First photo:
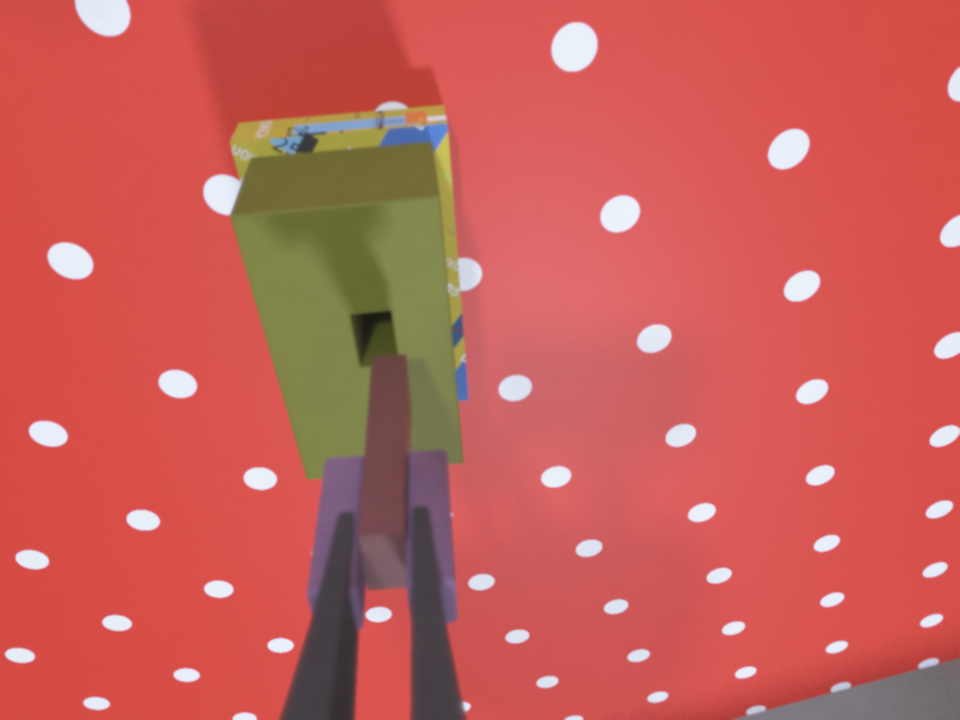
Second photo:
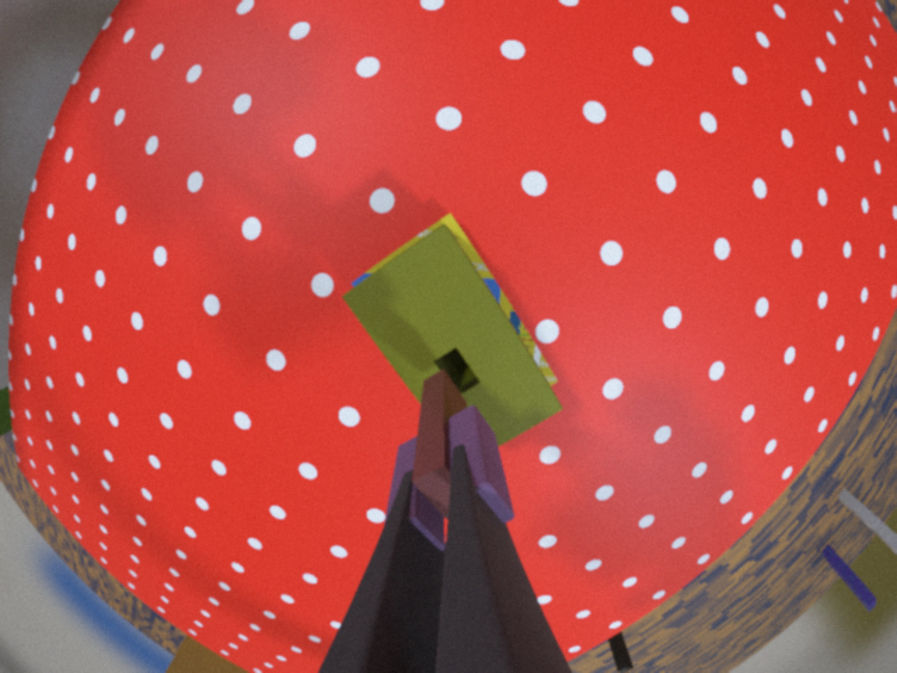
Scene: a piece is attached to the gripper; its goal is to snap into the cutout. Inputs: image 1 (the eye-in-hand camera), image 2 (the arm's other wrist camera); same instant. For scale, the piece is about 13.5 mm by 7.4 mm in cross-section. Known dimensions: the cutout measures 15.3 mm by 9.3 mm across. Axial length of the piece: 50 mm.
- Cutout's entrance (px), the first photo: (375, 340)
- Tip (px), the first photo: (392, 380)
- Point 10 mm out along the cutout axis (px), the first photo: (374, 366)
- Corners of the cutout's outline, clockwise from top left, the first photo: (350, 315), (390, 311), (398, 364), (360, 368)
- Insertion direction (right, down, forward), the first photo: [-0.10, -0.61, 0.78]
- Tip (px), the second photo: (445, 391)
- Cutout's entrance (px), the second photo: (457, 372)
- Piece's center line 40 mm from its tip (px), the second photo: (446, 466)
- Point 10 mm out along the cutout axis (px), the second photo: (456, 382)
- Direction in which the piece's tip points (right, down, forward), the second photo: [-0.02, -0.28, 0.96]
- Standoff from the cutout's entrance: 14 mm
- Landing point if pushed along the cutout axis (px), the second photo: (446, 375)
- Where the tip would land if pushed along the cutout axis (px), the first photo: (391, 342)

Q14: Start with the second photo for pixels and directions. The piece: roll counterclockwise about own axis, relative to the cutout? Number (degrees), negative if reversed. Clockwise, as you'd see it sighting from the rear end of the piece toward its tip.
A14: -1.5

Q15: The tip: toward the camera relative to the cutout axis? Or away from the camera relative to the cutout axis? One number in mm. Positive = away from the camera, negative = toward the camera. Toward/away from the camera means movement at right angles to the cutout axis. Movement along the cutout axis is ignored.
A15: 1

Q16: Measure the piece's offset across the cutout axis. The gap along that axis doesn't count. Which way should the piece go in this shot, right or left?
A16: It should go right.

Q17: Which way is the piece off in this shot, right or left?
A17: It's off to the left.

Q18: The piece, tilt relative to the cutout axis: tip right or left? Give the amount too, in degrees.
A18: Left, 2.8 degrees

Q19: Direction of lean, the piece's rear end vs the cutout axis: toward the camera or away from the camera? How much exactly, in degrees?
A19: Away, 1.4 degrees

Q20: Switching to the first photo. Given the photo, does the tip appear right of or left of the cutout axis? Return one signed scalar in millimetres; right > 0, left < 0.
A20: 4

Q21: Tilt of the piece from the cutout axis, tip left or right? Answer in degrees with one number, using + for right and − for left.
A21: 1.7

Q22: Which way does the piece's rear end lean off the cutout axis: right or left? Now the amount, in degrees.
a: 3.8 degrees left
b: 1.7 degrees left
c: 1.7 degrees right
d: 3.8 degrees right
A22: b

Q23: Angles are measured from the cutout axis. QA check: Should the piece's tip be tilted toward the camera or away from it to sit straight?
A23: The tip should be tilted 2.6° toward the camera.
